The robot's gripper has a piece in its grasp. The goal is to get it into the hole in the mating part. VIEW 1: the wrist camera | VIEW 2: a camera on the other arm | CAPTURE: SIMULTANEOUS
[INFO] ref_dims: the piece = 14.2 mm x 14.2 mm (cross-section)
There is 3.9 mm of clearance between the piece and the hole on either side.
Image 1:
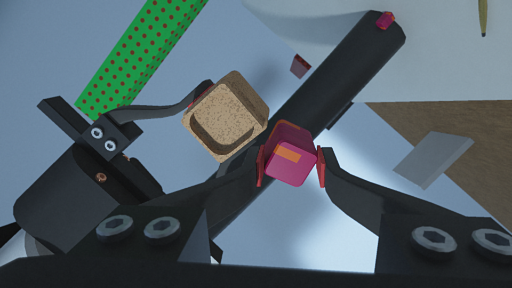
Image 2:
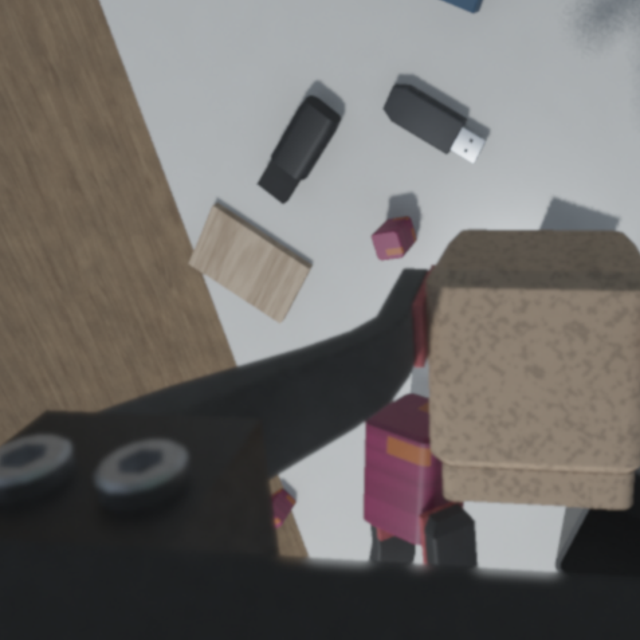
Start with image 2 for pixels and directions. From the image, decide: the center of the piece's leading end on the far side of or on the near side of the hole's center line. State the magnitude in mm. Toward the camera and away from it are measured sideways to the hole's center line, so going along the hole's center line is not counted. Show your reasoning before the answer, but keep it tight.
Image 2: leading end at (418, 414), hole at (537, 456)
Image 1: leading end at (287, 139), hole at (221, 125)
Let g be the gap along the axis, d the offset away from image 2's camera, and s the offset to the right in image 2
s ≈ -18.4 mm
In image 2 it looks -6.1 mm out along the axis: 0.87 g - 0.49 d - 0.05 s = -6.1
In image 1 it looks -9.5 mm out along the axis: 0.36 g - 0.87 d - 0.33 s = -9.5
Solving: g = 2.6 mm, d = 19.0 mm
So: far side, 19.0 mm

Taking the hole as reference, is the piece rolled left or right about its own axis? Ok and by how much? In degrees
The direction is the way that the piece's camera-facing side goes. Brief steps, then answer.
Across its leading end, its midline runs from (388, 404) to (450, 424)
Matched to the hole, that would run from (381, 410) to (455, 418)
So it's rolled about 24° left
So: left, 24°

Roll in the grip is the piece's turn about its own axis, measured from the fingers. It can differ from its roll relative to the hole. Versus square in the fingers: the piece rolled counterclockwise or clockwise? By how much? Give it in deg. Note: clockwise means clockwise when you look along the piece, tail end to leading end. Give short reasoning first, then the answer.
Across its leading end, its midline runs from (388, 404) to (450, 424)
Square in the fingers, that would run from (401, 399) to (437, 430)
So it's rolled about 28° clockwise
So: clockwise, 28°

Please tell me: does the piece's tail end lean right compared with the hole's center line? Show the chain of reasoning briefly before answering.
Leading end at (418, 414)
20 mm back along its center line: (413, 515)
If it were straight, that would be at (422, 516)
The difference has a component of 8.2 px left
At about 5.6 px/mm, that's 8.2 / 5.6 = 1.5 mm
Its tail end leans asin(1.5 / 20) = 4° that way, so its leading end points right
So: no
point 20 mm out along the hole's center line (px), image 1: (209, 143)
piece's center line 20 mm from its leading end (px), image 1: (291, 165)
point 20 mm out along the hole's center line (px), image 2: (535, 574)
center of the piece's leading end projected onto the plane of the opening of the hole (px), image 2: (418, 399)
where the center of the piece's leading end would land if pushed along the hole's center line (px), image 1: (287, 137)

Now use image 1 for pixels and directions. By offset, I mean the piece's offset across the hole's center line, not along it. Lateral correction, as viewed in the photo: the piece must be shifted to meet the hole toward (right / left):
Left

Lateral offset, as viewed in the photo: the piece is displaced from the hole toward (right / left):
Right
